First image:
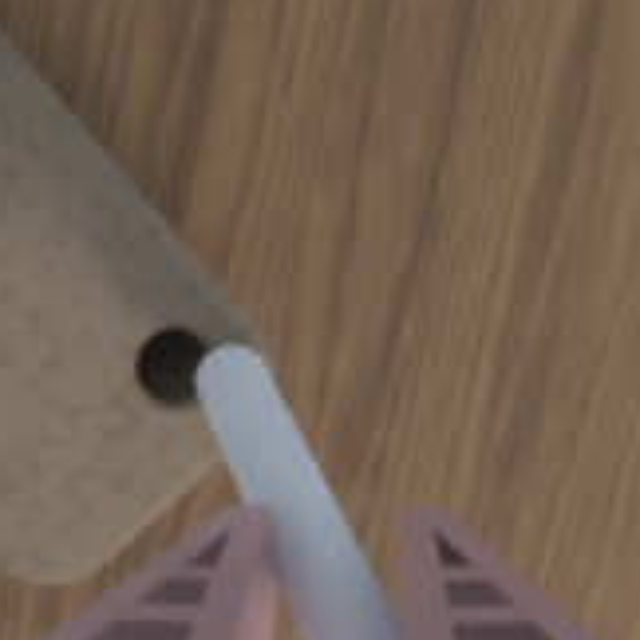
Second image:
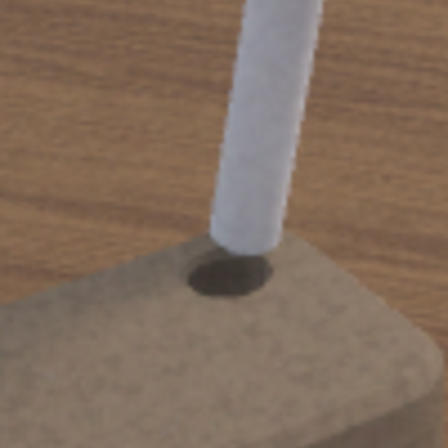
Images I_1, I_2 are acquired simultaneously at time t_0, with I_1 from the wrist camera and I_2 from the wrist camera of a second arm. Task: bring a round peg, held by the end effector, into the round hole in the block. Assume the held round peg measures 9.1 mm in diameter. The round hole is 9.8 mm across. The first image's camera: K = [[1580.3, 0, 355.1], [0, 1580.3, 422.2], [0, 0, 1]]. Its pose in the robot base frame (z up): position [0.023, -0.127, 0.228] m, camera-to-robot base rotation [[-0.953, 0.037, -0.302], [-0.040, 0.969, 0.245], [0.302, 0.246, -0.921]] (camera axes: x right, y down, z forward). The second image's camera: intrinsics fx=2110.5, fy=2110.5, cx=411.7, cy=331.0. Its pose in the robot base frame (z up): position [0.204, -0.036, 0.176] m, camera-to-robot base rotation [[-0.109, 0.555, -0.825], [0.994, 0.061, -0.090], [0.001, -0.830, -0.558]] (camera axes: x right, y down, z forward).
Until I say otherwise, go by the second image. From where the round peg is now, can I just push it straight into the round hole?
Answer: Not yet. Swing the round peg's rear end 10° left and 4° farther from the camera, pivoting on its leading end. Move the round peg 2 mm left and 7 mm closer to the camera. Then guide it straight in.
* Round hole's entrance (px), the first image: [174, 367]
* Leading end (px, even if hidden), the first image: [229, 375]
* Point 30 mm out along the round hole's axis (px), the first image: [228, 425]
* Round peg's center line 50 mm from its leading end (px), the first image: [323, 574]
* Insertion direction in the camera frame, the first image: [-0.30, -0.25, 0.92]
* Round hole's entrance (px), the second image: [226, 272]
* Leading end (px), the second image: [243, 238]
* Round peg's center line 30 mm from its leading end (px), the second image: [278, 36]
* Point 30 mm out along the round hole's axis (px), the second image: [213, 58]
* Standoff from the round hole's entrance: 1 mm
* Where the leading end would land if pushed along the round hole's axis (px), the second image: [243, 244]
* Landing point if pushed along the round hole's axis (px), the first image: [227, 373]
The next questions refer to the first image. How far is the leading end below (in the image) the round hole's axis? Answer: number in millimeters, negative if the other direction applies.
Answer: +1
